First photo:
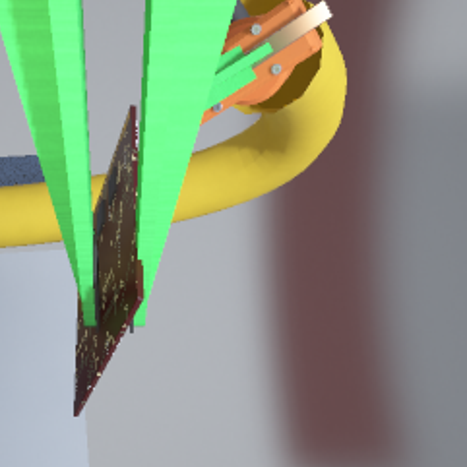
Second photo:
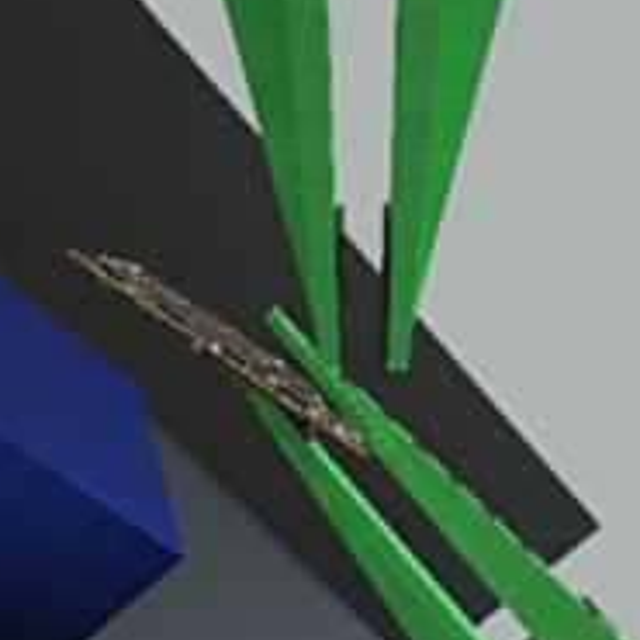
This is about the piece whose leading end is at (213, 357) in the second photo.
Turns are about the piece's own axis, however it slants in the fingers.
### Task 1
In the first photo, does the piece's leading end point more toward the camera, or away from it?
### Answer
away

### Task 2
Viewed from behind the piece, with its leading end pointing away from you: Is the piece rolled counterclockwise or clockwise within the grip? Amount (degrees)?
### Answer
clockwise, 15°
